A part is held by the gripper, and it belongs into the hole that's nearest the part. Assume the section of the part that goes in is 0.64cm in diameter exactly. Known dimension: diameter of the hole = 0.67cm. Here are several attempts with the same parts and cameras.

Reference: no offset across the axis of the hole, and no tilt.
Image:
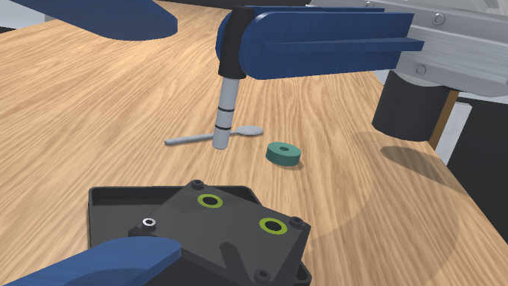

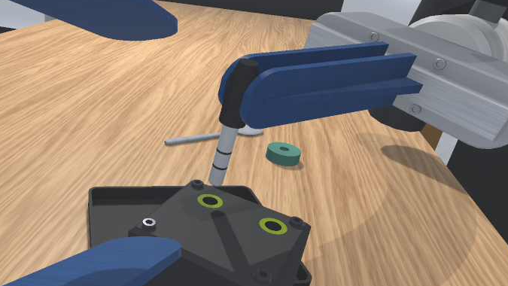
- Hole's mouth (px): [210, 200]
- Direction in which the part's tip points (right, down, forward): [-0.14, 0.83, 0.54]

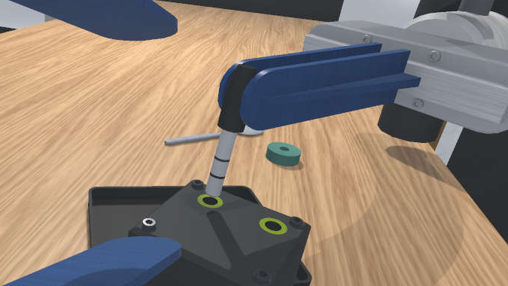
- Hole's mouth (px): [210, 200]
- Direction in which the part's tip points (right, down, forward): [-0.19, 0.91, 0.37]

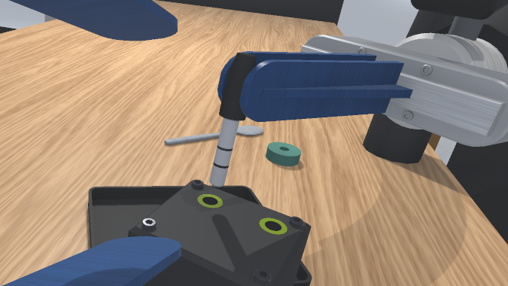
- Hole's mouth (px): [210, 200]
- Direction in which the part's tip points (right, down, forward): [-0.15, 0.92, 0.36]

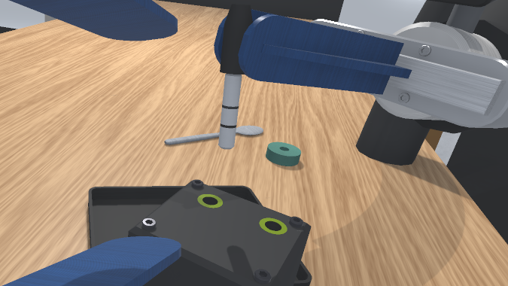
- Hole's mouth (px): [210, 200]
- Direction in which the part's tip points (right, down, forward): [-0.04, 0.95, 0.32]

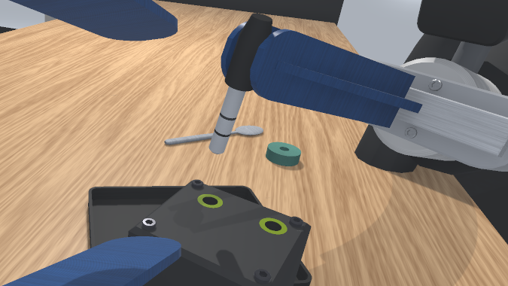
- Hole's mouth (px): [210, 200]
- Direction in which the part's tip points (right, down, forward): [-0.19, 0.79, 0.58]

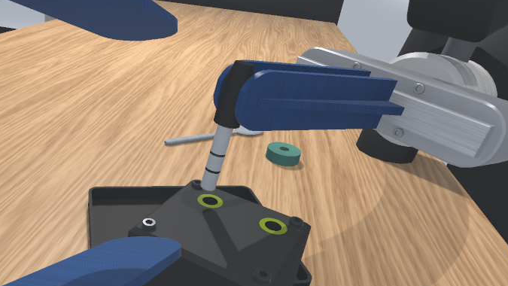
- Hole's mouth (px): [210, 200]
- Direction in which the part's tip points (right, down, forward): [-0.20, 0.90, 0.40]

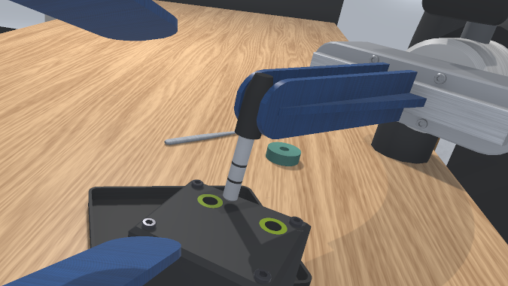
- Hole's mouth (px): [210, 200]
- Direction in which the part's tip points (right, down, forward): [-0.17, 0.90, 0.39]
